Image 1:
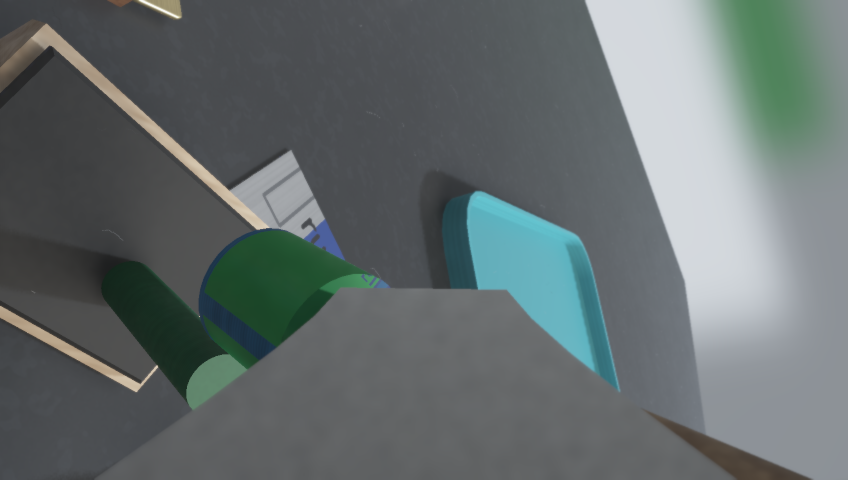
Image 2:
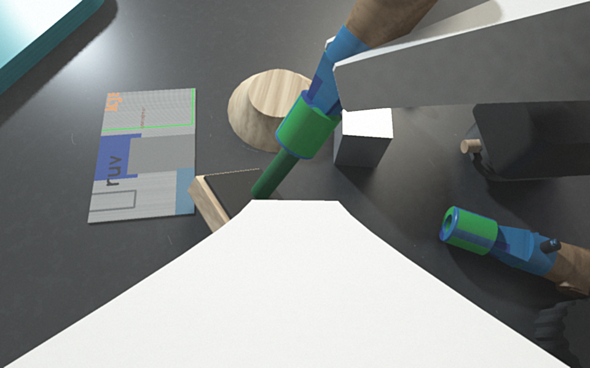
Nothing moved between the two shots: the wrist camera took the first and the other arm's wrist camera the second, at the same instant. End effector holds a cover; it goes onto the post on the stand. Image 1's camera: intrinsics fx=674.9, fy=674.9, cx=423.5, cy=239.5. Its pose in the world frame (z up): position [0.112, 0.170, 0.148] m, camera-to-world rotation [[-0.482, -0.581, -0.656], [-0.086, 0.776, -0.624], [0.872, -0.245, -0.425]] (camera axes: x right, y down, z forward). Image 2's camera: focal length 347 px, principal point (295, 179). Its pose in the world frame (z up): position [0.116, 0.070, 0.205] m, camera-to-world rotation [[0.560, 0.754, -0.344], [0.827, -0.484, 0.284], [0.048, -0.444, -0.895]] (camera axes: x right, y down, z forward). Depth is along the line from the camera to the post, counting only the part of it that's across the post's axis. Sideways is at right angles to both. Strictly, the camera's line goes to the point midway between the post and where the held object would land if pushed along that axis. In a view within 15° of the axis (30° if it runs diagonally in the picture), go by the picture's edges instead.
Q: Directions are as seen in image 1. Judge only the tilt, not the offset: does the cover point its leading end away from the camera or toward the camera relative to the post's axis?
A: Toward
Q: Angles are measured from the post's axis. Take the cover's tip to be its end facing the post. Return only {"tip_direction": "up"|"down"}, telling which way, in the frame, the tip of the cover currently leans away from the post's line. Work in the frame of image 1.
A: {"tip_direction": "down"}
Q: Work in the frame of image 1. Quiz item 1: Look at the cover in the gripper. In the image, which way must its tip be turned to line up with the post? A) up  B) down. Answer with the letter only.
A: A
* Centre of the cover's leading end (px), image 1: (260, 290)
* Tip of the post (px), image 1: (219, 385)
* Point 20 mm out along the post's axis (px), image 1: (286, 458)
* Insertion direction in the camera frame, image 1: [-0.63, -0.30, 0.72]
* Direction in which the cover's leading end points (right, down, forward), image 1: [-0.67, -0.29, 0.68]
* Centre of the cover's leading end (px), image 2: (295, 144)
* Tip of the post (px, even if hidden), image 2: (305, 135)
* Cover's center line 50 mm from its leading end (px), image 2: (371, 34)
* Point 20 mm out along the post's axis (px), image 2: (332, 100)
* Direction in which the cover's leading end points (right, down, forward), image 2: [-0.50, 0.68, 0.54]
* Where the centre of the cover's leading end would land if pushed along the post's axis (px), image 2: (293, 145)
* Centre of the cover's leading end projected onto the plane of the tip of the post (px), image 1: (256, 288)
